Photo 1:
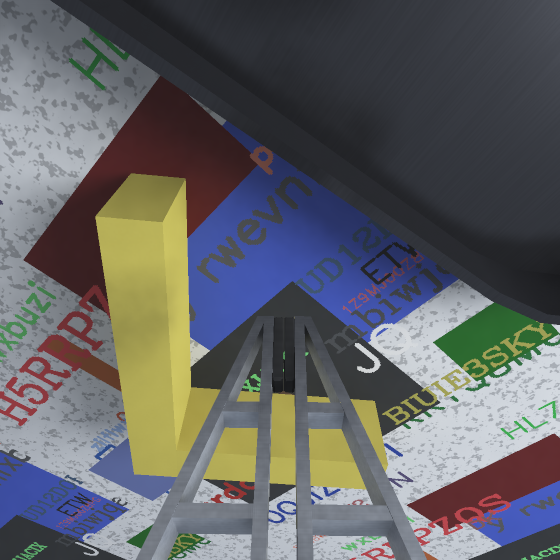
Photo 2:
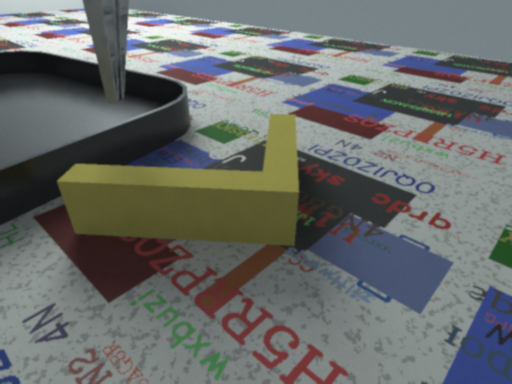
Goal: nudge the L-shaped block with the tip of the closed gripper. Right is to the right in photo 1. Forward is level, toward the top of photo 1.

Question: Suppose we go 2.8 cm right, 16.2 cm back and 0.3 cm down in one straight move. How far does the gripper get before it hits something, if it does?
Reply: All the way
